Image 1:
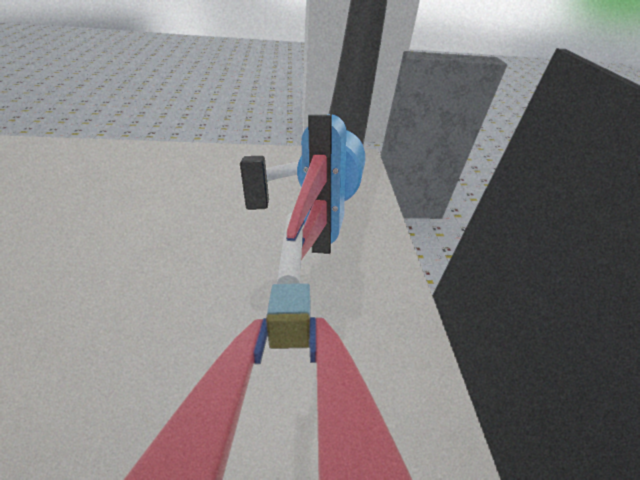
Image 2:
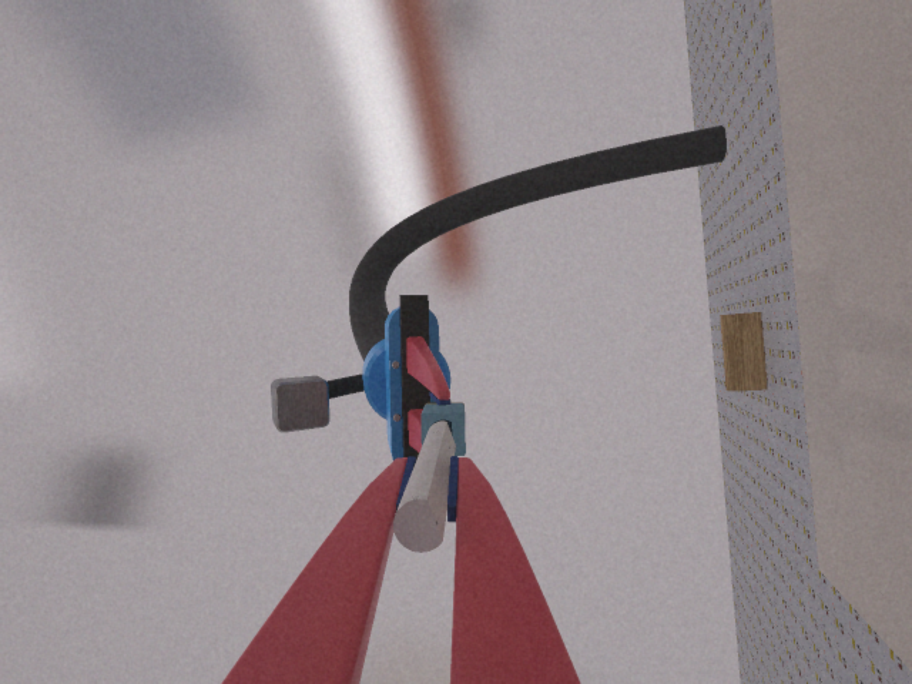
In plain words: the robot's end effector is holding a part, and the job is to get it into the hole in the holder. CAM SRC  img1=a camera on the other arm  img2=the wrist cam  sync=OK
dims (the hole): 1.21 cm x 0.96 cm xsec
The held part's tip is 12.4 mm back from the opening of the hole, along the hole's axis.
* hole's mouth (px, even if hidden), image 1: (291, 299)
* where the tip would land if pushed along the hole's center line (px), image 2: (443, 428)
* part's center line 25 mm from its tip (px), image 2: (437, 456)
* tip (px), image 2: (442, 436)

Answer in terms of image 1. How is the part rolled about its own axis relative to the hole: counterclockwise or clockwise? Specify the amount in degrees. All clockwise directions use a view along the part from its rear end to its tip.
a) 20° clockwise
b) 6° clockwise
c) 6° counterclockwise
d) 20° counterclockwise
d
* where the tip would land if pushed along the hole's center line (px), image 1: (286, 299)
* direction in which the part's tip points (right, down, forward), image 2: [0.04, -0.05, 1.00]

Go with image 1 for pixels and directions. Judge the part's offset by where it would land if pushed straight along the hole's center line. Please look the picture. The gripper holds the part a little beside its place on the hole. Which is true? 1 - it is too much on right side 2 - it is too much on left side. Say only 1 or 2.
2

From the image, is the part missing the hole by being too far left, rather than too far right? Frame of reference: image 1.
Yes
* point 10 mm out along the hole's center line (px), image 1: (292, 286)

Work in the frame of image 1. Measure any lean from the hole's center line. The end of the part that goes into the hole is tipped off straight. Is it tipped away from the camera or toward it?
away

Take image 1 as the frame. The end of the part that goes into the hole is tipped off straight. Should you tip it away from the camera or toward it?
toward
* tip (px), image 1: (288, 284)
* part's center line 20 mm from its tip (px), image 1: (290, 263)
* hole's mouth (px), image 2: (443, 434)

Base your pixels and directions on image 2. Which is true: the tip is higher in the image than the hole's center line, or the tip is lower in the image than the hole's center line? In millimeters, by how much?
2.3 mm higher

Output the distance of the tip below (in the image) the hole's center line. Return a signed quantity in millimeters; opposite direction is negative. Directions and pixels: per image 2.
-2.3
